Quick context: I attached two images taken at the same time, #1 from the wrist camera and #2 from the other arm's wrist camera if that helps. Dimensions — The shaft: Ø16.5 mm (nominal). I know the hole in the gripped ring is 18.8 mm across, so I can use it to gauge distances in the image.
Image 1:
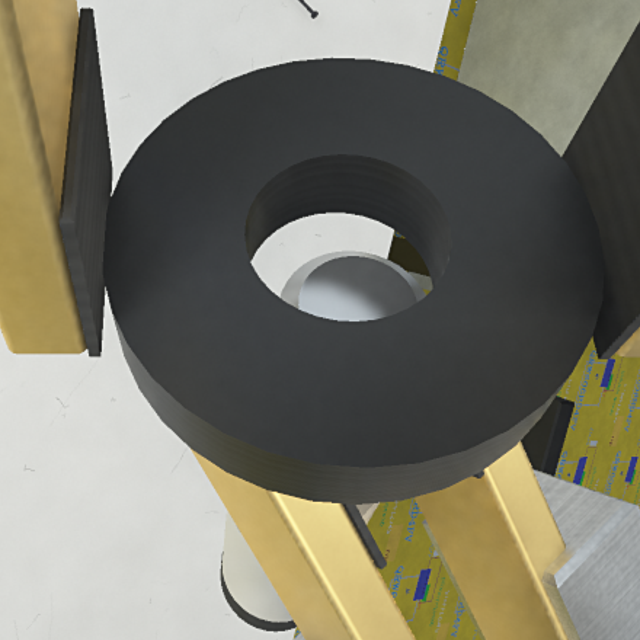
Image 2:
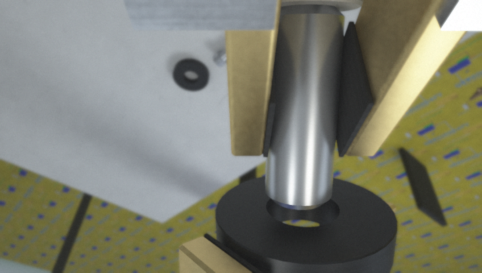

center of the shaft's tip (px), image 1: [358, 305]
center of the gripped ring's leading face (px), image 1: [338, 287]
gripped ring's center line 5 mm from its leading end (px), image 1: [343, 259]
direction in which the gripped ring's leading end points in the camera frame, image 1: [0.05, 0.51, 0.86]
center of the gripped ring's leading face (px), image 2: [302, 207]
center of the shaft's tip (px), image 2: [297, 198]
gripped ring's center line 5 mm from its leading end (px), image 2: [301, 224]
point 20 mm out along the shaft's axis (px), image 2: [294, 268]
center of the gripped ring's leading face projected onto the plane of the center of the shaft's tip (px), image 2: [302, 195]
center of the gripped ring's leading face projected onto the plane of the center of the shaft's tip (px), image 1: [334, 303]

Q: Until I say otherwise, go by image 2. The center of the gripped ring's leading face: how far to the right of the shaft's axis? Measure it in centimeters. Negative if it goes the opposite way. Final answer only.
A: 0.13

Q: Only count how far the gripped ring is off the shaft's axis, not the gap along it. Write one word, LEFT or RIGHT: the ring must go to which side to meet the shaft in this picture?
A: LEFT

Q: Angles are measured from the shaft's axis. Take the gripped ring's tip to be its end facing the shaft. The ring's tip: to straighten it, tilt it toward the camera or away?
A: Away, by 3°.

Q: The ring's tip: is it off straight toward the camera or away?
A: Toward, by 3°.

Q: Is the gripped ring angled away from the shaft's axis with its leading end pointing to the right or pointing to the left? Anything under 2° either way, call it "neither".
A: neither

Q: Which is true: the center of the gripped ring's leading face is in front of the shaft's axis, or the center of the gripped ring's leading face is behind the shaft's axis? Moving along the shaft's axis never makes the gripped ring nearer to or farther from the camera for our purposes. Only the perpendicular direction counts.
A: behind
